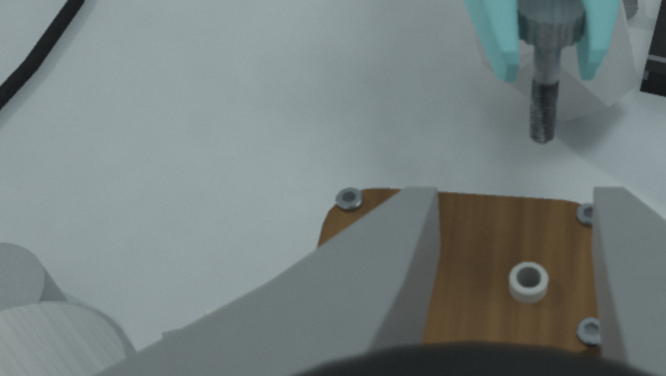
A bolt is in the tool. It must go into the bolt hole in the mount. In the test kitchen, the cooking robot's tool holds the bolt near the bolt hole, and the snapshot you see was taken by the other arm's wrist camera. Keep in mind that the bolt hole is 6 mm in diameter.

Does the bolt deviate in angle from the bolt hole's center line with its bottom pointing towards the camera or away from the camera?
towards
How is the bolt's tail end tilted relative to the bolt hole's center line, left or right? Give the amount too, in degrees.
left, 1°
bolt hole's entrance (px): (528, 277)
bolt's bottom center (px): (541, 136)
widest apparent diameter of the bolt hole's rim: 25 px
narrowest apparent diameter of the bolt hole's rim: 21 px
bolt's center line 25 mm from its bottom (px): (549, 20)
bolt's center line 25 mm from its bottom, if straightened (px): (551, 34)
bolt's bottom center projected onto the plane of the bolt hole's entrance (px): (527, 277)
